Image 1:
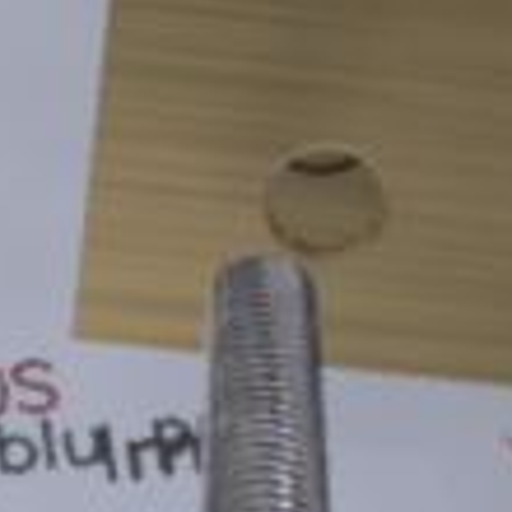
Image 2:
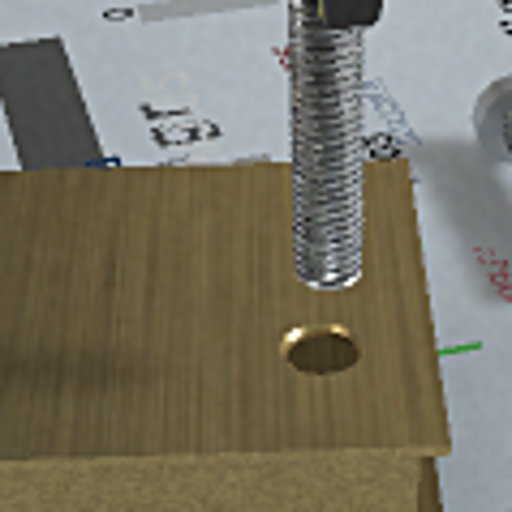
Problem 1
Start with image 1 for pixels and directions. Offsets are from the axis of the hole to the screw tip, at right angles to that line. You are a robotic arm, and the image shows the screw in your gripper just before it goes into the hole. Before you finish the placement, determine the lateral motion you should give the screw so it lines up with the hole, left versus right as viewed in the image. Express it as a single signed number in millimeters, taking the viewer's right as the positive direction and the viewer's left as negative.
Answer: +5.1 mm
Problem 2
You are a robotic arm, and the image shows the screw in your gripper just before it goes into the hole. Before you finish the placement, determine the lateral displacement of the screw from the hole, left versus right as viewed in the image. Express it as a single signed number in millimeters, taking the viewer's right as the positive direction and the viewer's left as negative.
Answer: -5.1 mm
